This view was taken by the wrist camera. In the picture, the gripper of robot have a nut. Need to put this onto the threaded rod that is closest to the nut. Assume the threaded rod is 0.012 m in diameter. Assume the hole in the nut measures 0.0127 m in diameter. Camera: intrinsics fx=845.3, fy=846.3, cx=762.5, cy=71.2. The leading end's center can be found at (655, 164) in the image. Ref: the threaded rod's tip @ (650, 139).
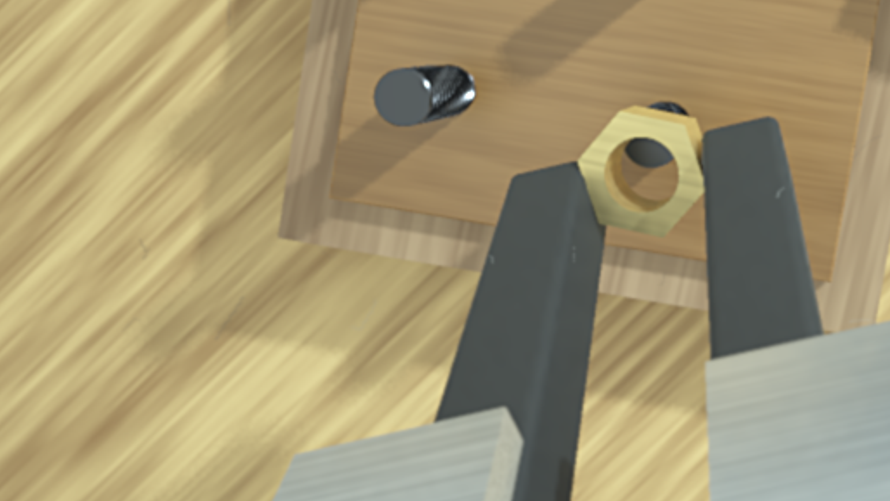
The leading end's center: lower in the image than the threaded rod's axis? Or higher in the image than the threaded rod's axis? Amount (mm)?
2.6 mm lower

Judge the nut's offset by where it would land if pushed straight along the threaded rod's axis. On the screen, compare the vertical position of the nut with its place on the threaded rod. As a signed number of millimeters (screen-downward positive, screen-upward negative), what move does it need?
-2.6 mm

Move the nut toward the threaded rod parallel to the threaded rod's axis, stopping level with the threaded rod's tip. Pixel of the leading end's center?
(666, 153)

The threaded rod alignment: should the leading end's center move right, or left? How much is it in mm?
3.1 mm left

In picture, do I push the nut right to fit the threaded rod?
No

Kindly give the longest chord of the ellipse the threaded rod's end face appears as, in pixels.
59

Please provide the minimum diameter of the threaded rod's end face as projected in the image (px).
58

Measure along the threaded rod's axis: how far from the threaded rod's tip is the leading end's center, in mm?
Hard to tell when looking along the axis: roughly 13 to 31 mm. A side view would help.

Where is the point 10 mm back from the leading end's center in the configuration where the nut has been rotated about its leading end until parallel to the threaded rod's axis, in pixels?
(647, 173)

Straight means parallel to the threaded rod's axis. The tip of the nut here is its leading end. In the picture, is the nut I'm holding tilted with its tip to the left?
No

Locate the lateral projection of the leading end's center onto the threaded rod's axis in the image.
(638, 149)
